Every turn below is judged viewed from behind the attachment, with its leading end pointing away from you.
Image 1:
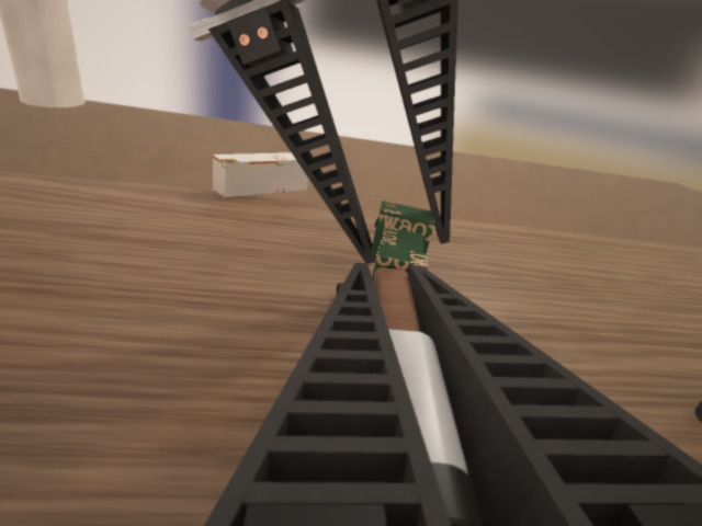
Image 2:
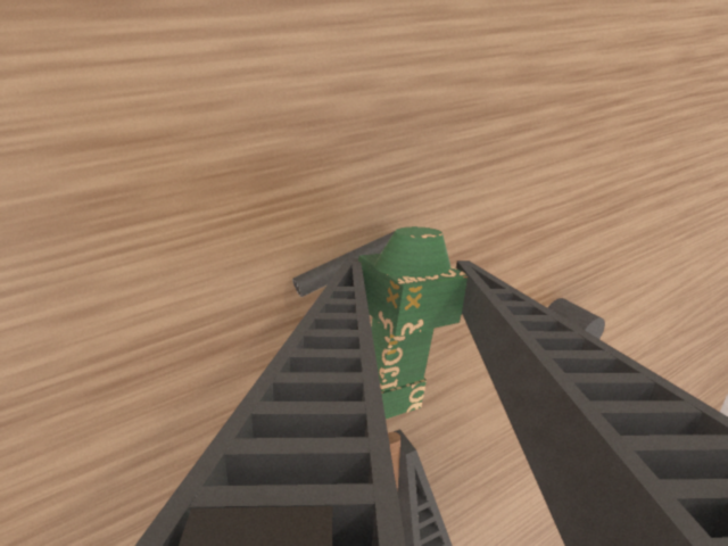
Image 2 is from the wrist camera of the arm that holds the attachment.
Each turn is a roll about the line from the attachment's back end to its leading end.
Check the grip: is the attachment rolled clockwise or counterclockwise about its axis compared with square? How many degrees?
counterclockwise, 28°
